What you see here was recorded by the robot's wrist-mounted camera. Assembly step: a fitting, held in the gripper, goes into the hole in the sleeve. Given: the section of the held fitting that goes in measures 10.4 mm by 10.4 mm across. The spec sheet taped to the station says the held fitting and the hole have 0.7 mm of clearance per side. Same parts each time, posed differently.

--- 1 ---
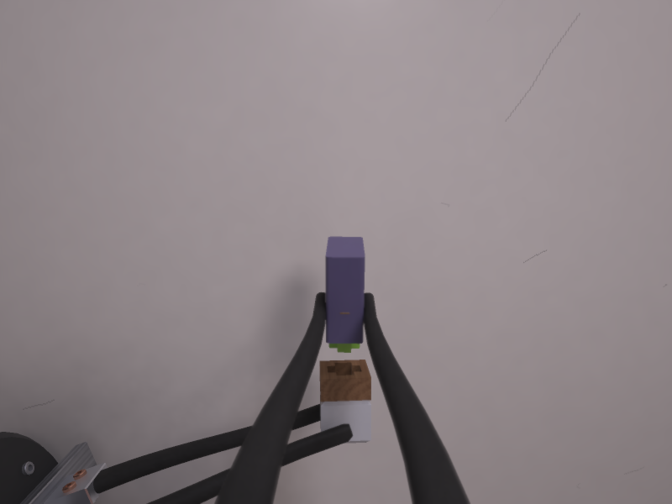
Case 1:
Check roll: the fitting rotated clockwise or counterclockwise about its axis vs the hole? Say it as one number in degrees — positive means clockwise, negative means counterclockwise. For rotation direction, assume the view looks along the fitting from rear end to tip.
+4

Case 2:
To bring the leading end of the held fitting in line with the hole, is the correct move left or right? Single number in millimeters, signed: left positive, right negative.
+0.1

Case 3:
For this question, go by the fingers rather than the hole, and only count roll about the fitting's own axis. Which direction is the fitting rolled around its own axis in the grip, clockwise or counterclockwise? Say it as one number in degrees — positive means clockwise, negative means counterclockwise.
0

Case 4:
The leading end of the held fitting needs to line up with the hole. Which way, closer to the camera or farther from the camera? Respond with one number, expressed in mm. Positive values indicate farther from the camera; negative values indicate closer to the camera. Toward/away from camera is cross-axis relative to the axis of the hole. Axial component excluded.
+4.1

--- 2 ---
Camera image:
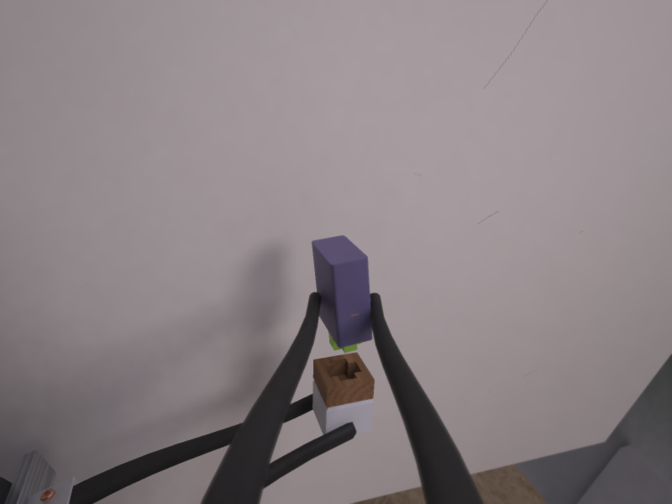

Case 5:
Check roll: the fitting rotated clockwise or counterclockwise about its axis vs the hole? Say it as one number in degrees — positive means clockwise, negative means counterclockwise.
0

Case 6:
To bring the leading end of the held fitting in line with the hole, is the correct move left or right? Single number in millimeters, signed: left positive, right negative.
+0.6

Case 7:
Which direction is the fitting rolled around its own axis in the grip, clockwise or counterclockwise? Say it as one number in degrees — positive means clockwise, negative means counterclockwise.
-19

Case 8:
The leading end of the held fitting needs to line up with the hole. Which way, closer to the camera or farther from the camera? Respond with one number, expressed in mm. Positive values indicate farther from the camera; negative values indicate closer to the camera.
+0.2

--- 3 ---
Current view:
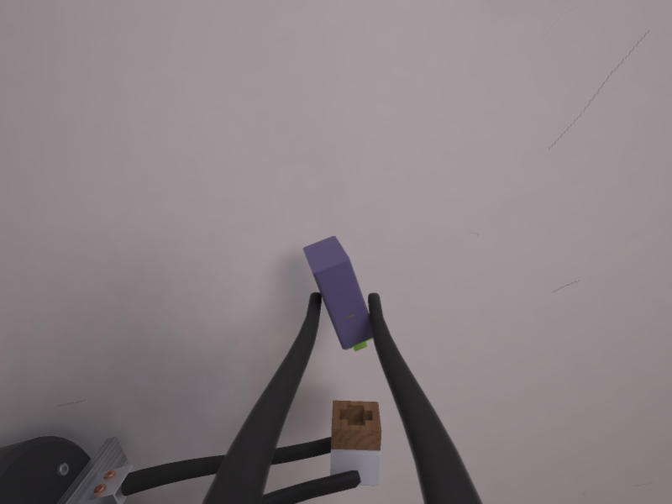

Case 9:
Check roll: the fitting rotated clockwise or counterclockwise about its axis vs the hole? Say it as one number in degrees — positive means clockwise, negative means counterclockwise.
-12

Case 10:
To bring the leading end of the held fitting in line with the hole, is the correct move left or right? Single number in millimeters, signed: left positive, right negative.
-0.5

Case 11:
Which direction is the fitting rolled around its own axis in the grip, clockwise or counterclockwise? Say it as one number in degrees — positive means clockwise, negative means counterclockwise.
-14

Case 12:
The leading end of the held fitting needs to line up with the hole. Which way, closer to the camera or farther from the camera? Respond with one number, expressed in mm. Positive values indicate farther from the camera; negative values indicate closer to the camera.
-1.4

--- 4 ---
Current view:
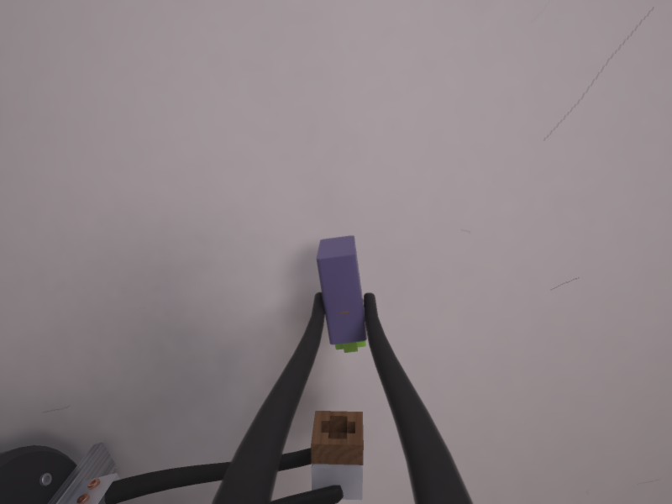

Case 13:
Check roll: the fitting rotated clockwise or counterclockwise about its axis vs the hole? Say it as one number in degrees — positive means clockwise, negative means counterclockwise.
-1

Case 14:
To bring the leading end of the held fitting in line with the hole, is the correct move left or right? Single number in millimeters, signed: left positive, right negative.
+4.1

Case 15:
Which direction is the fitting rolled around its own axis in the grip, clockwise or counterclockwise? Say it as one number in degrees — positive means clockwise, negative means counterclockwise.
0

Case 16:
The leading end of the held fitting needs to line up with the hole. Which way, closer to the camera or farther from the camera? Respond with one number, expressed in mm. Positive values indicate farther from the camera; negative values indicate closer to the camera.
-8.0

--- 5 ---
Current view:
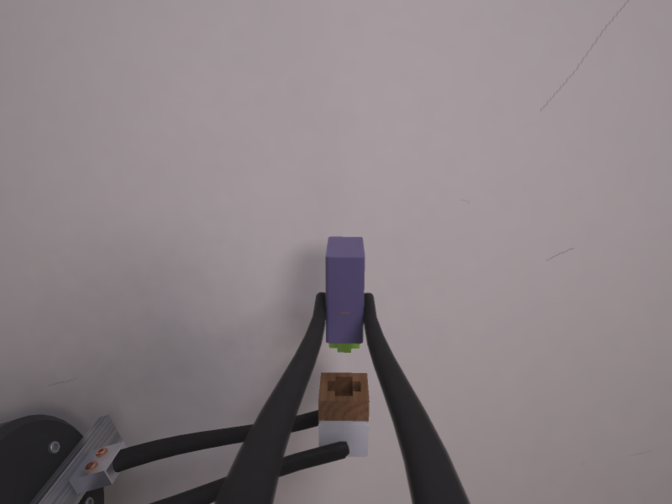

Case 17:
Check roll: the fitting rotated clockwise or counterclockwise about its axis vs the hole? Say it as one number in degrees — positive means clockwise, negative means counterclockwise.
0

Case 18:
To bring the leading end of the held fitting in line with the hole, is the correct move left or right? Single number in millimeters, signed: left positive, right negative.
0.0

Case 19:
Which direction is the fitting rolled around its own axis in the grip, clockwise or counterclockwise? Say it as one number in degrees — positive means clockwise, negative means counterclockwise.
0

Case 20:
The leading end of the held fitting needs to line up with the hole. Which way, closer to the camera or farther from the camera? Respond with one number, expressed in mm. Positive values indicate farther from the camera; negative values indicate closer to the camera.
0.0

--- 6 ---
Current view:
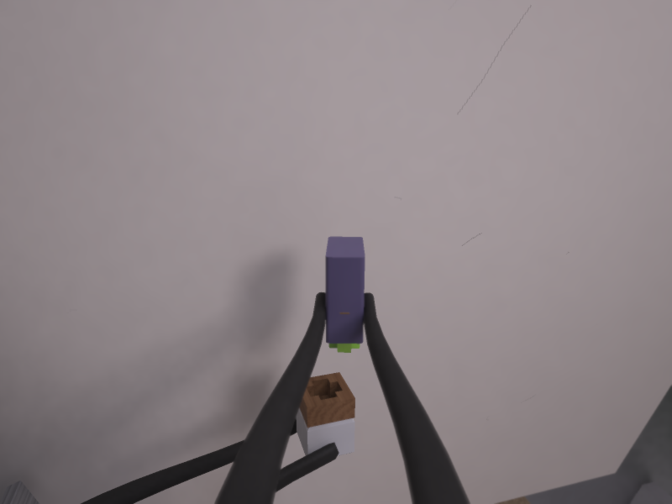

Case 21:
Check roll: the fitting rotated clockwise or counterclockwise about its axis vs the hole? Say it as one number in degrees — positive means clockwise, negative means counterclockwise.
+19

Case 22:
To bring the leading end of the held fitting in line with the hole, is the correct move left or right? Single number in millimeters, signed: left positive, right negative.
+7.0

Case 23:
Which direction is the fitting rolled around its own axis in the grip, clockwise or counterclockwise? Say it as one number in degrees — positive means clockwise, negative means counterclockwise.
0

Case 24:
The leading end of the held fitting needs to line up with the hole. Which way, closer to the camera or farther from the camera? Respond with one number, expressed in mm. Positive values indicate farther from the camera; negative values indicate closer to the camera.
+0.8

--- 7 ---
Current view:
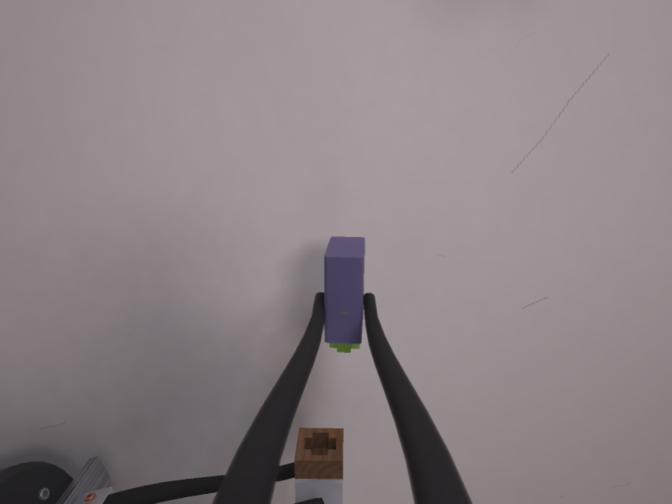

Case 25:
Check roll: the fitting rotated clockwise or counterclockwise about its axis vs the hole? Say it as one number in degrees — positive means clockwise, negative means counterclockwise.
+3

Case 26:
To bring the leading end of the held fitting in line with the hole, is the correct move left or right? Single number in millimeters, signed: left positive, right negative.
+8.8

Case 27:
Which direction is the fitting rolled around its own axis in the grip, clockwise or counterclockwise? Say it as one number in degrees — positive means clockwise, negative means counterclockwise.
+3

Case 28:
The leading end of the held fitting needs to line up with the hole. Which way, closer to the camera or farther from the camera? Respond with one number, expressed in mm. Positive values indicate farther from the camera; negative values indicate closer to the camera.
0.0

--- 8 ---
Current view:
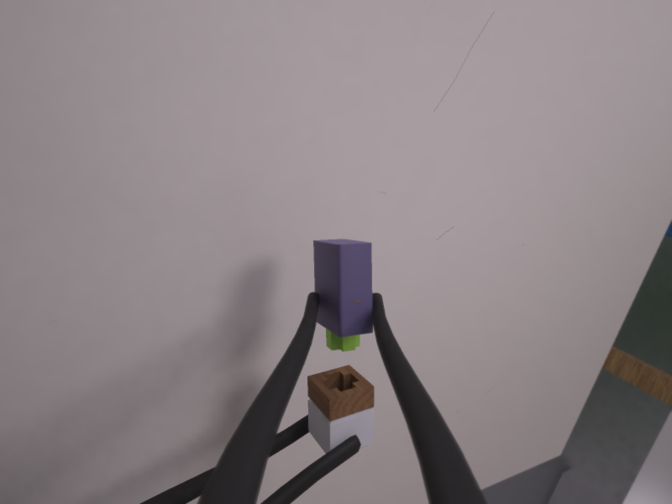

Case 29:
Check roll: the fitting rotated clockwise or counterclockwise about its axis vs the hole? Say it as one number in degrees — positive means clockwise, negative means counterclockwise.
+6

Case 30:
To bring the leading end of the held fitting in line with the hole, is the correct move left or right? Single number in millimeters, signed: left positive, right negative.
+1.0

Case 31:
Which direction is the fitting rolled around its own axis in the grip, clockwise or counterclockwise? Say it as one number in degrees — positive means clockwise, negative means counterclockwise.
-24

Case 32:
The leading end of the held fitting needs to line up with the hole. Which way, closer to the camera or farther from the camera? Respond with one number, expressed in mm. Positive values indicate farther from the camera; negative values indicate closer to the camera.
+2.1
